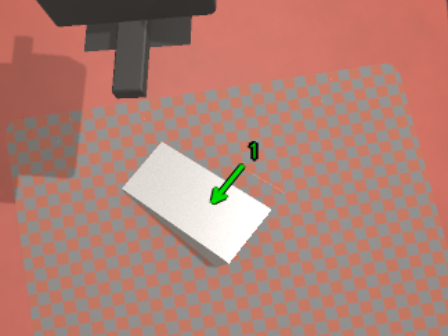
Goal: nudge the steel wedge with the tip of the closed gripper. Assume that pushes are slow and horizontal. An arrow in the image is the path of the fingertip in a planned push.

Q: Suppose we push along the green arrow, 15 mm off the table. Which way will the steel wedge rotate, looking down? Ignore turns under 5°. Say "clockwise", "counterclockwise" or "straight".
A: straight
